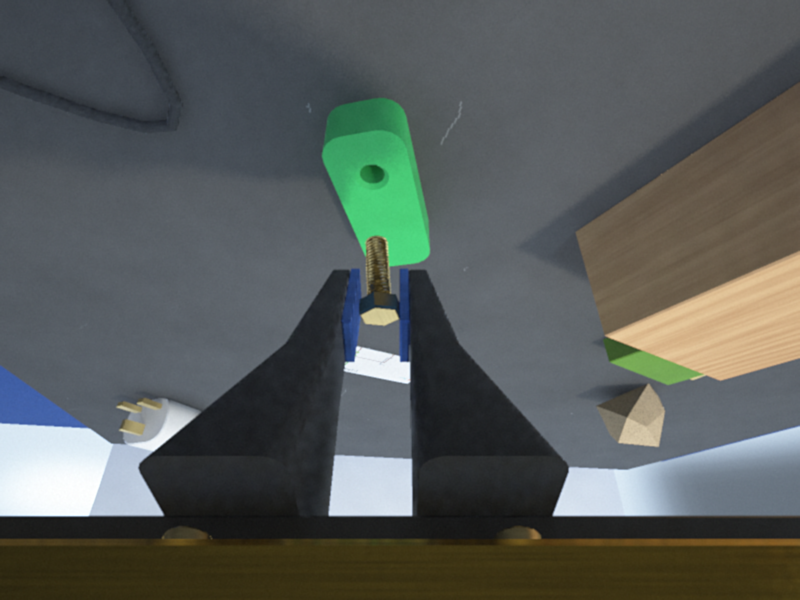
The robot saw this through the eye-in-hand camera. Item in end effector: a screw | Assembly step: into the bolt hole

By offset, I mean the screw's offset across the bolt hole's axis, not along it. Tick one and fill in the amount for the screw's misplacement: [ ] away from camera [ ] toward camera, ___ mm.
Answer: Toward camera, 1.7 mm
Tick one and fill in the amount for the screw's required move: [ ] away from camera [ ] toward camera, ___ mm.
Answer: Away from camera, 1.7 mm
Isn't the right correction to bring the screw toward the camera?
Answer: No
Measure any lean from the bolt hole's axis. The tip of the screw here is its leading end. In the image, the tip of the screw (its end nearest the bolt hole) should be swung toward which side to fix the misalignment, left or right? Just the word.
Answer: right
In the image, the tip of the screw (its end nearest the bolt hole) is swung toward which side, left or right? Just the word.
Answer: left
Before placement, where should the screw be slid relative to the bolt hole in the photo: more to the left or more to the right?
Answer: It should be slid more to the left.
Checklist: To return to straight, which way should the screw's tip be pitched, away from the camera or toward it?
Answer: The tip should be pitched 2° away from the camera.
